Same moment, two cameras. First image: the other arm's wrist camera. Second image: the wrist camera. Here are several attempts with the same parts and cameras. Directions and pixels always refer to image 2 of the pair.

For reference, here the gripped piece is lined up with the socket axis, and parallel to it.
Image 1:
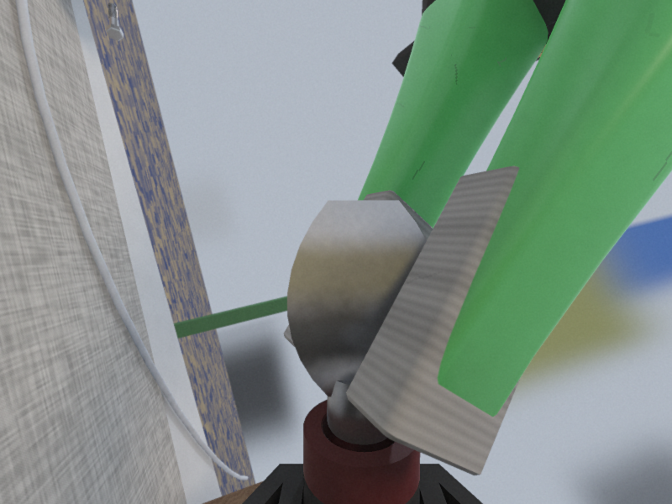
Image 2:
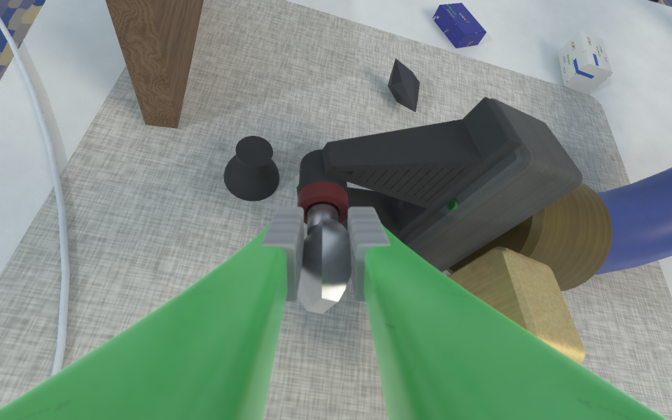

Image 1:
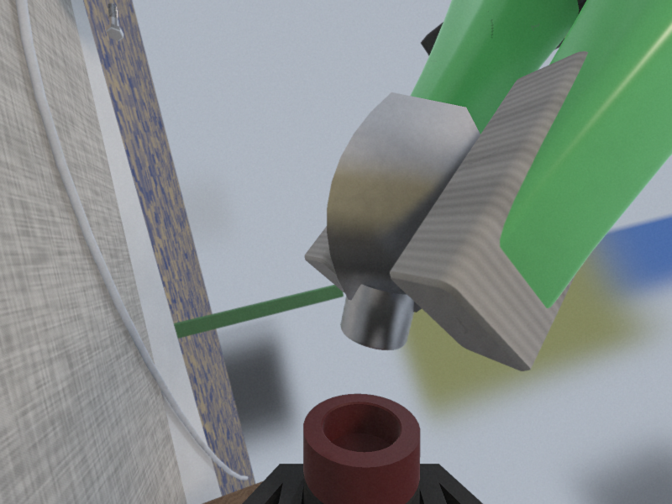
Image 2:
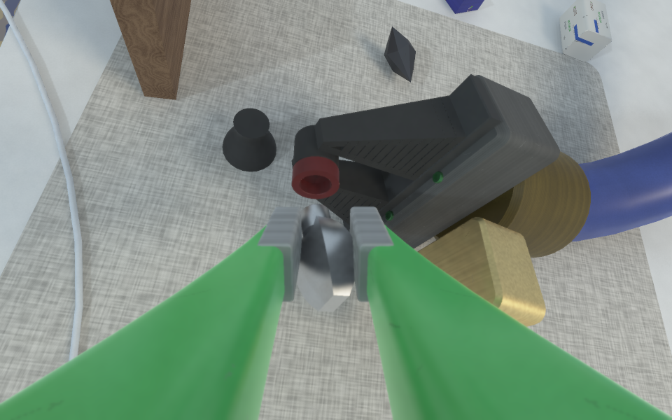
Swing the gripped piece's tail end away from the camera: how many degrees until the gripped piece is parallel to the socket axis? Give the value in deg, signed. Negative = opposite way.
7
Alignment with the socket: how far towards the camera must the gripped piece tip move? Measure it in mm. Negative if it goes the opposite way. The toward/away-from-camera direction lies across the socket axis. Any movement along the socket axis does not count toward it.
-2.2
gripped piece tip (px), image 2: (314, 213)
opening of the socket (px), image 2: (315, 185)
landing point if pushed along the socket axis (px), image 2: (315, 181)
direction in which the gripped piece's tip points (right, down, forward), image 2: [-0.19, -0.75, 0.64]

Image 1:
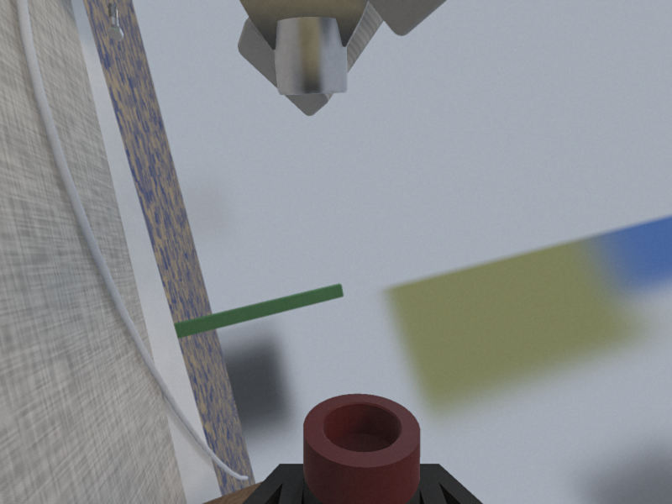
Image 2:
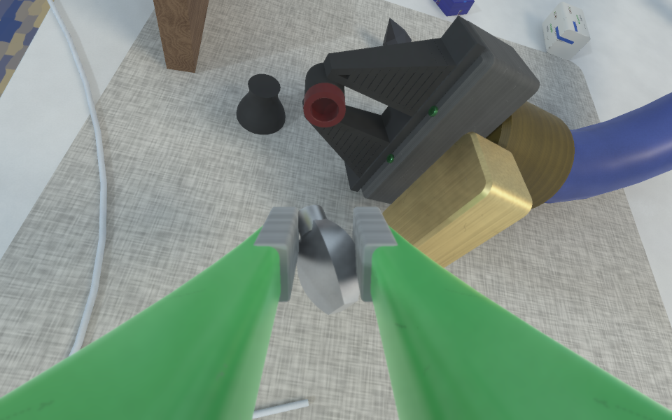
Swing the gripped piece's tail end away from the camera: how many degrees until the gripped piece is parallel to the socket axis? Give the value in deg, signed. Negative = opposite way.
-12
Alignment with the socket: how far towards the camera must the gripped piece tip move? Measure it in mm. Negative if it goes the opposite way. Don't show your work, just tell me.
5.8
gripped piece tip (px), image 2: (308, 212)
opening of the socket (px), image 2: (324, 110)
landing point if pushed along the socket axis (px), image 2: (312, 120)
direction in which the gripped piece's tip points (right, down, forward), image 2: [-0.33, -0.85, 0.42]
